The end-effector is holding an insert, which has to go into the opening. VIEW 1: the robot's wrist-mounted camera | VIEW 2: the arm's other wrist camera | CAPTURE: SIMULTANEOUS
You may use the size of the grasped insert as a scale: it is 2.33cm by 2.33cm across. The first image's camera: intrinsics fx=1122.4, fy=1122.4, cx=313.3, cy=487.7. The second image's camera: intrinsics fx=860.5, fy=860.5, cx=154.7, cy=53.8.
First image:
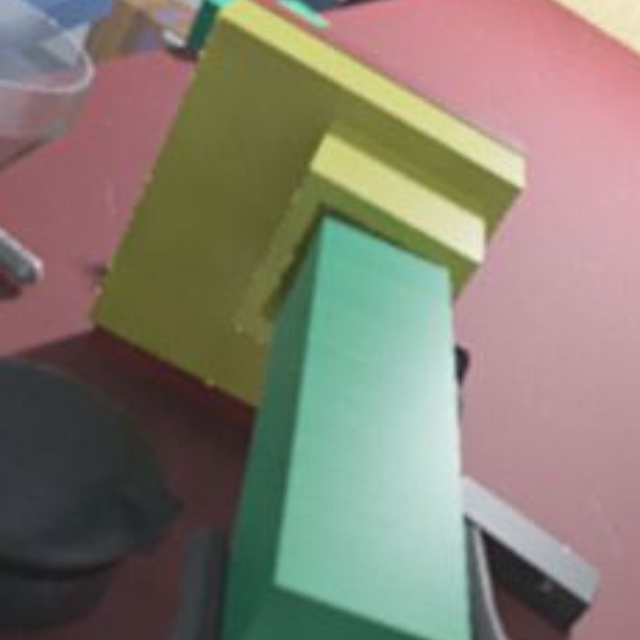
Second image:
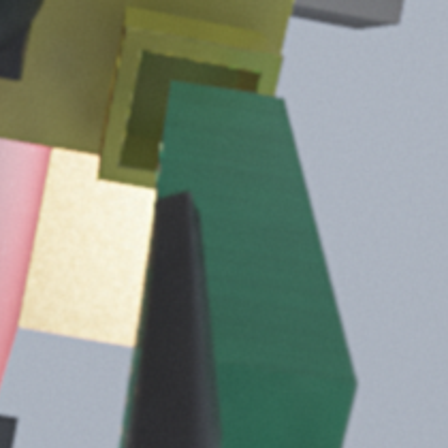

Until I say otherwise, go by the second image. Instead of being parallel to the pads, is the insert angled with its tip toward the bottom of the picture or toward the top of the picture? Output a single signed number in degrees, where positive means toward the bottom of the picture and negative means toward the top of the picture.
4

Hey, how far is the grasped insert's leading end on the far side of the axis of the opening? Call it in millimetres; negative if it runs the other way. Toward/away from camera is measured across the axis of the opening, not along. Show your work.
The second image: tip at (218, 141), opening at (189, 119)
The first image: tip at (358, 299), opening at (350, 295)
Let g be the gap along the axis, d the offset away from the second image's camera, and s the offset to the right in the second image
s ≈ 4.6 mm
In the second image it looks 6.0 mm out along the axis: 0.26 g + 0.96 d - 0.04 s = 6.0
In the first image it looks 0.2 mm out along the axis: 0.39 g - 0.25 d - 0.88 s = 0.2
Solving: g = 12.8 mm, d = 3.0 mm
Answer: 3.0

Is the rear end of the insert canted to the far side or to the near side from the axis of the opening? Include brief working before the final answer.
Tip at (218, 141)
50 mm back along its center line: (222, 265)
If it were straight, that would be at (252, 234)
The difference has a component of 22.1 px to the far side
At about 6.22 px/mm, that's 22.1 / 6.22 = 3.6 mm
Its rear end leans asin(3.6 / 50) = 4° that way, so its tip points to the near side
Answer: far side

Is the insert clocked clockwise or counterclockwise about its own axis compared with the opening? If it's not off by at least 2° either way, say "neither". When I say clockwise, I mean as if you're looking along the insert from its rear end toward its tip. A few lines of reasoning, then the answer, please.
Across its tip, its midline runs from (163, 133) to (274, 150)
Matched to the opening, that would run from (163, 130) to (273, 153)
So it's rolled about 3° counterclockwise
Answer: counterclockwise

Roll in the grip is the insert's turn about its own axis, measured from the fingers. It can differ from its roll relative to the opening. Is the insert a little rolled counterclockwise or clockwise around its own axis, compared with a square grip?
clockwise

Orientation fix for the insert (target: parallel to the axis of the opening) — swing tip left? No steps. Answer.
yes

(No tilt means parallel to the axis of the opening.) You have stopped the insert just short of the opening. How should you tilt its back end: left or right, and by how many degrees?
Right, 7°

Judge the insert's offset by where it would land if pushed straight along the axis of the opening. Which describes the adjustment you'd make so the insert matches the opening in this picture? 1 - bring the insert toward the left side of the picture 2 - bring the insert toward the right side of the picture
1

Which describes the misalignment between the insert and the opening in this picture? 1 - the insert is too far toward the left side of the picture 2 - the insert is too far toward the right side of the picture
2
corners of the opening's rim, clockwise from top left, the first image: (321, 201), (447, 271), (378, 382), (258, 318)
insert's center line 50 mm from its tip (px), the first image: (346, 470)
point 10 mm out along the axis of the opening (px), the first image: (344, 316)
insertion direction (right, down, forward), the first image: [0.14, -0.52, 0.84]
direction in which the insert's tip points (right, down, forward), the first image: [0.07, -0.62, 0.78]
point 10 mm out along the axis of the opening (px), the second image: (192, 131)
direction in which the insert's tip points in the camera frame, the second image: [0.06, -0.28, 0.96]
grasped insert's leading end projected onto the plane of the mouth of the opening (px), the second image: (212, 125)
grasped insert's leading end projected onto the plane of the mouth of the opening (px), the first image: (366, 273)

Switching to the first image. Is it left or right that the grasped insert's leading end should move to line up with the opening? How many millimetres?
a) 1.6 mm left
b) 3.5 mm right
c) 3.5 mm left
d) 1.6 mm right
a
